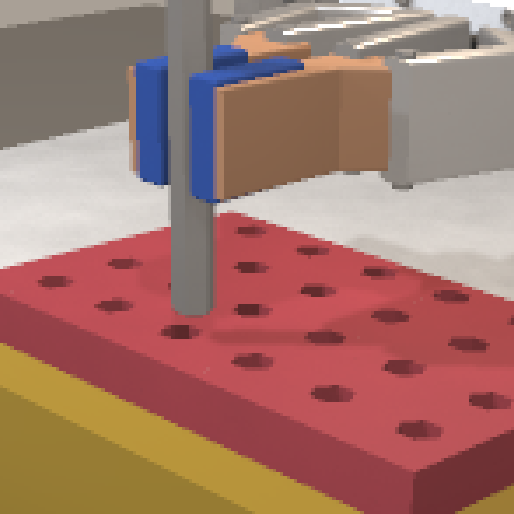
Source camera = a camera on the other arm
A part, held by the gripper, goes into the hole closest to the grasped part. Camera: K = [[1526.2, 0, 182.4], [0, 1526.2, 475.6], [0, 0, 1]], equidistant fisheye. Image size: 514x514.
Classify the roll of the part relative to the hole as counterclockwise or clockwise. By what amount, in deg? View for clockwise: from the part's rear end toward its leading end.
Can't tell exactly from this view: probably between 31 degrees clockwise and 6 degrees counterclockwise. I'd look again from closer, or from another side.

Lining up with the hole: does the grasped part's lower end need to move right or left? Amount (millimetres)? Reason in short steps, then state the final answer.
Leading end at (193, 310), hole at (181, 332)
Gap along the axis ≈ 6.2 mm
Pushed straight in, it lands at (193, 336)
Its miss has a component of 12.7 px right
Scale that way ≈ 4.52 px/mm
Offset = 12.7 / 4.52 = 2.8 mm
=> Left, 2.8 mm
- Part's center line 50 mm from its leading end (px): (190, 87)
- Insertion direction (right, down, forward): [0.00, 0.90, 0.44]
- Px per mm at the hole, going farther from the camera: 1.6
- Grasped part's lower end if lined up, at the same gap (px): (181, 305)
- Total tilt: 2 degrees
